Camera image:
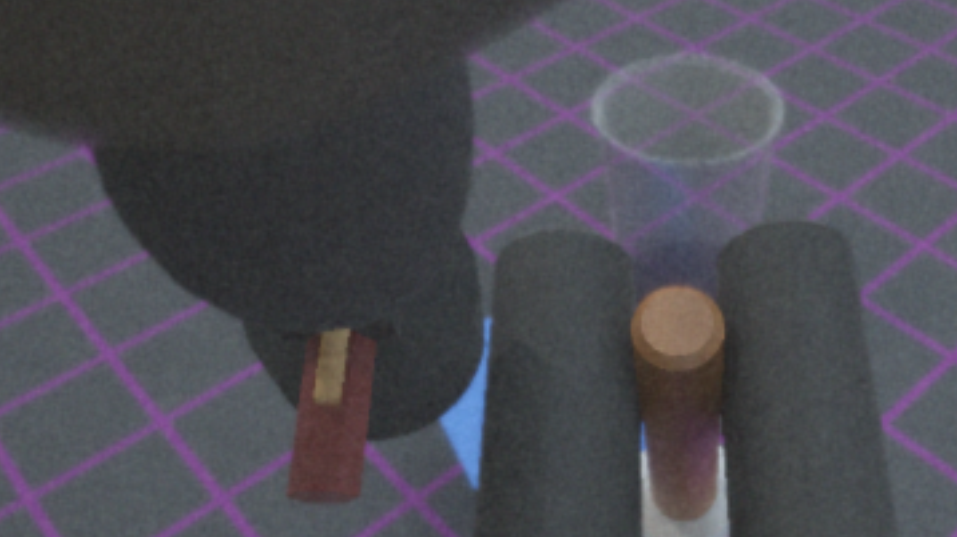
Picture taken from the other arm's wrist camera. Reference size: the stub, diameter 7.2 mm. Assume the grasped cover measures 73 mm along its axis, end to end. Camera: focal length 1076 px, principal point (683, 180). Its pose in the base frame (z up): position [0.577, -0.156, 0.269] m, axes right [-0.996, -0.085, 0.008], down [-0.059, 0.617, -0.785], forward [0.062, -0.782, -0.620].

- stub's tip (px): (677, 322)
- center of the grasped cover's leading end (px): (381, 339)
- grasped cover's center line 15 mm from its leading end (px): (349, 256)
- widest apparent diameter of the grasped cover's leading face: 216 px
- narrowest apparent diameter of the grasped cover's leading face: 191 px
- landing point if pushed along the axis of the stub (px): (393, 362)
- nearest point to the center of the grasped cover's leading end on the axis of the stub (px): (676, 299)

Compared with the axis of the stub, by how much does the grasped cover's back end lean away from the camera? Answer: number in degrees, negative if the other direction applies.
-8

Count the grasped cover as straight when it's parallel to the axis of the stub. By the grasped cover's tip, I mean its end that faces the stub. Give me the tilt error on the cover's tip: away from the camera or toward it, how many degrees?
Away from the camera, 8°

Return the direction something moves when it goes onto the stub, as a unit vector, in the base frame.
[0.00, -0.30, -0.95]

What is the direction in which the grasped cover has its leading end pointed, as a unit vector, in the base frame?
[0.15, -0.39, -0.91]

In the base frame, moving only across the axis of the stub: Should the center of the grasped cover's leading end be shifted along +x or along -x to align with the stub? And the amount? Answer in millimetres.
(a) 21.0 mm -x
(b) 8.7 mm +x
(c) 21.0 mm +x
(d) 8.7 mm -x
a

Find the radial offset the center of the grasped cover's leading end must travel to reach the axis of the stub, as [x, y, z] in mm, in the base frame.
[-21.0, -4.7, 1.4]

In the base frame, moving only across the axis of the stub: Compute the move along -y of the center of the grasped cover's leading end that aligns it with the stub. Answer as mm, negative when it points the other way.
4.7
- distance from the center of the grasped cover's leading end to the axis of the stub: 21.5 mm
